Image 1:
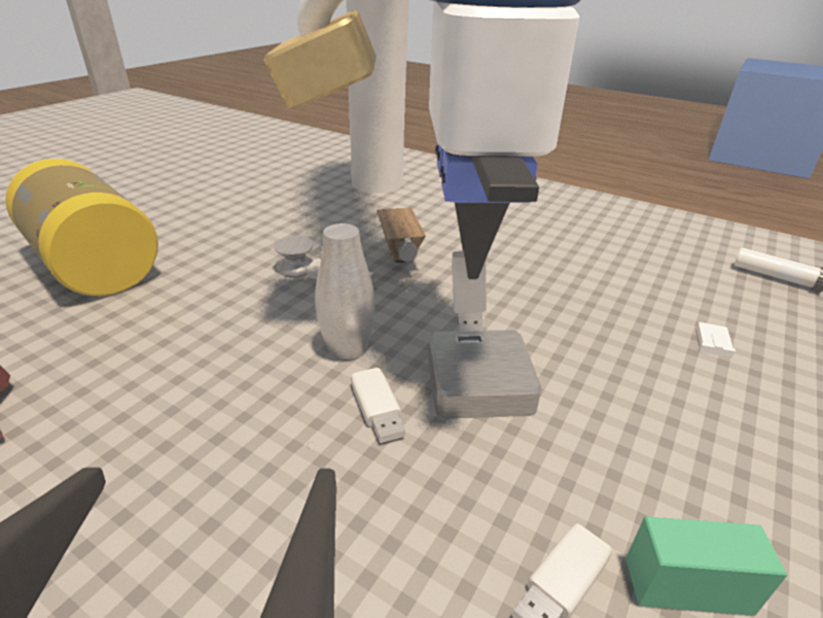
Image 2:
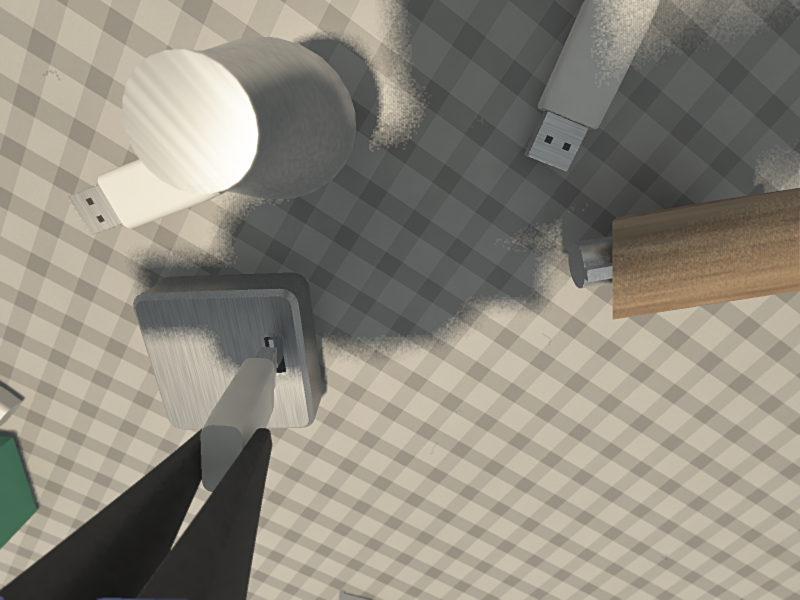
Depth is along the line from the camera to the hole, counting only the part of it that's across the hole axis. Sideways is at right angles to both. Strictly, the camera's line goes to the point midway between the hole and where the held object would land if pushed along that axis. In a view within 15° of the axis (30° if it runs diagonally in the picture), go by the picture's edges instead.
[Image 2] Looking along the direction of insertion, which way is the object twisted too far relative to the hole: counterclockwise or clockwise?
clockwise
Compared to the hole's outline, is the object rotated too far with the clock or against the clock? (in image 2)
with
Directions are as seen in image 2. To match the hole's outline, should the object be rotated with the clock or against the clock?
against
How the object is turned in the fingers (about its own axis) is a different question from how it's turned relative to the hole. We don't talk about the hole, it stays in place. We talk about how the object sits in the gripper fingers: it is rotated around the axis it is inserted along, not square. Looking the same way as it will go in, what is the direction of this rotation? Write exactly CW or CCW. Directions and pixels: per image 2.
CW
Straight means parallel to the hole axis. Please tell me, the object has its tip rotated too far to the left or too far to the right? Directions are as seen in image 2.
Too far to the left.
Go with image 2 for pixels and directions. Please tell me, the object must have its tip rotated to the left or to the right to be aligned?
To the right.
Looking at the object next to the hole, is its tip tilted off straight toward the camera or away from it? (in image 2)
Its tip is tilted off away from the camera.
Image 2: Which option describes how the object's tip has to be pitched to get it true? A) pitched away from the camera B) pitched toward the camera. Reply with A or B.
B
